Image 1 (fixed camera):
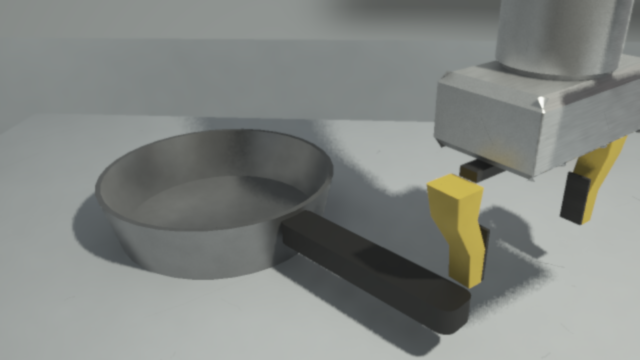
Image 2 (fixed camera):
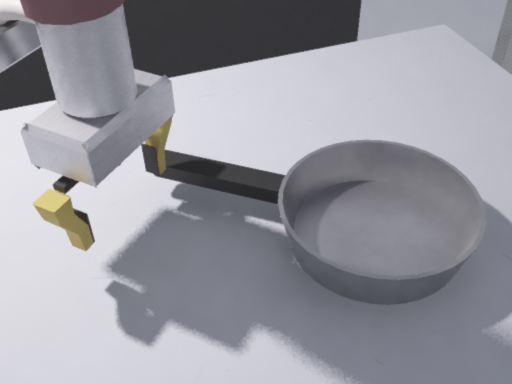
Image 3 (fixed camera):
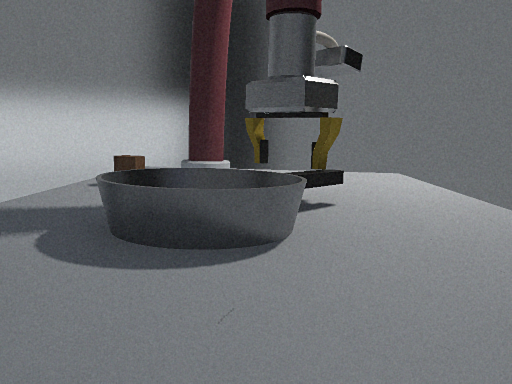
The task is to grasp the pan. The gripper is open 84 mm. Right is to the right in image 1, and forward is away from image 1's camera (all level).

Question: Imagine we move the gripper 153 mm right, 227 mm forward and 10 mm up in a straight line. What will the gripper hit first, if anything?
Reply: Nothing
